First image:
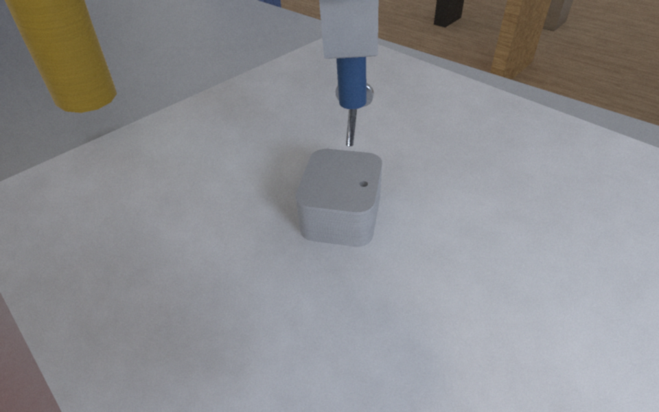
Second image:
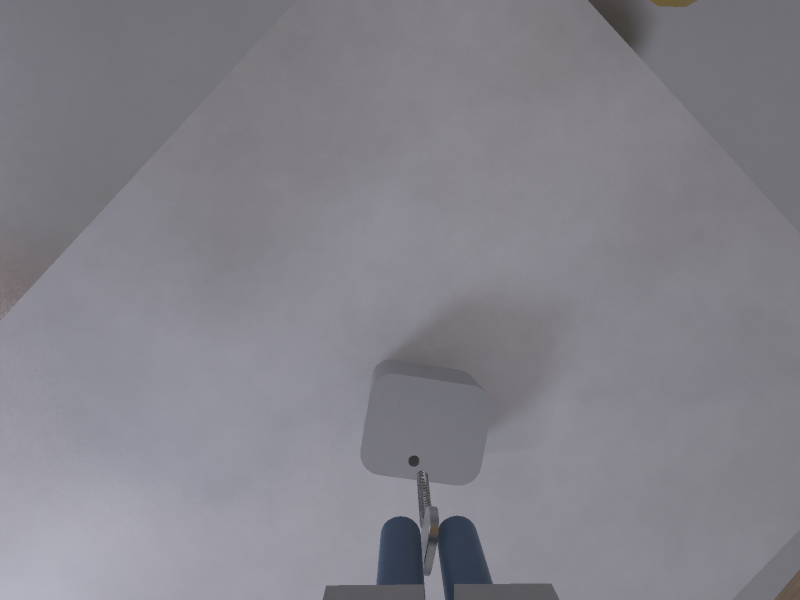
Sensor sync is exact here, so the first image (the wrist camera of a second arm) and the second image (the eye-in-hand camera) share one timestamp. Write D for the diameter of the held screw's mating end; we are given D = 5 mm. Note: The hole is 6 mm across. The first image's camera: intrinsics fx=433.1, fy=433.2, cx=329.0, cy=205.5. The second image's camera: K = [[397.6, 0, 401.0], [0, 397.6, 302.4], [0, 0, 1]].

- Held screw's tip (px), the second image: (422, 475)
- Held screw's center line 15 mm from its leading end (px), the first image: (351, 125)
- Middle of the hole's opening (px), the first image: (363, 183)
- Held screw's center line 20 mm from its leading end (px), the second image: (424, 505)
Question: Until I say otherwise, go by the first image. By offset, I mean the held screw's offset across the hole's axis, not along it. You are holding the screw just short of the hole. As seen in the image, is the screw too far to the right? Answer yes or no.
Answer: No
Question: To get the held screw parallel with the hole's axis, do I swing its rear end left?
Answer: Yes
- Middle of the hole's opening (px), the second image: (414, 461)
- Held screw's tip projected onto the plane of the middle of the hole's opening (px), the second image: (415, 443)
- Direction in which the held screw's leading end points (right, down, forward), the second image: [0.00, -0.15, 0.99]
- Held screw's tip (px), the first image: (349, 144)
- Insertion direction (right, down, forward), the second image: [-0.06, -0.07, 1.00]
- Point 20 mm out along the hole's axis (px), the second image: (417, 481)
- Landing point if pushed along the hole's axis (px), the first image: (349, 183)
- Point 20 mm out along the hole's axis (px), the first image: (364, 160)
